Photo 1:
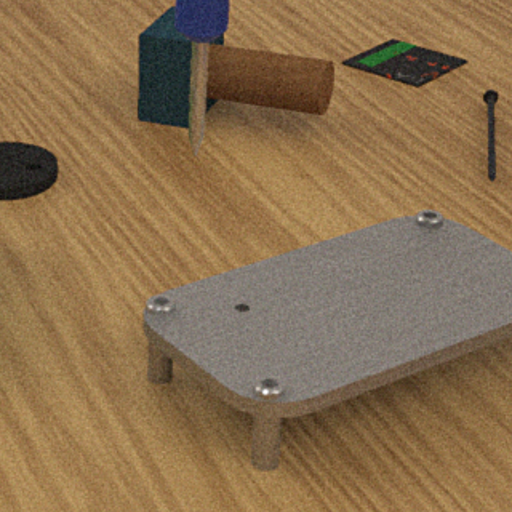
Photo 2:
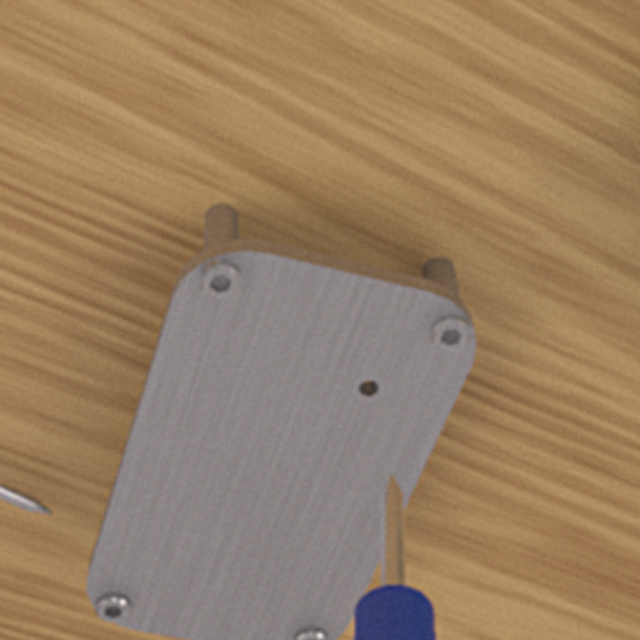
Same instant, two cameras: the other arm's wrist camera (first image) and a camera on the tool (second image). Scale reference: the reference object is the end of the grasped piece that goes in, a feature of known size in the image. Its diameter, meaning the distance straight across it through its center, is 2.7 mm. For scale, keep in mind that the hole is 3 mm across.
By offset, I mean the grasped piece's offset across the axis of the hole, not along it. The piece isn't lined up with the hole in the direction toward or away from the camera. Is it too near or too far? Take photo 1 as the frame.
Too near
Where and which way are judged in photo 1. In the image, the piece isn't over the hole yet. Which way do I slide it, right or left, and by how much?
Right, 10 mm
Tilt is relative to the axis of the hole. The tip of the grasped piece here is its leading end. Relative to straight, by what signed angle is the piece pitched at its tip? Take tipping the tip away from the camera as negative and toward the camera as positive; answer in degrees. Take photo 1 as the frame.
-5°
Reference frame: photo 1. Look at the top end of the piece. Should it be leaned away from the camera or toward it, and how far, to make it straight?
Away from the camera, 5 degrees
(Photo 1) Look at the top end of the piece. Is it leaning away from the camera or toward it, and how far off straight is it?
Toward the camera, 5 degrees
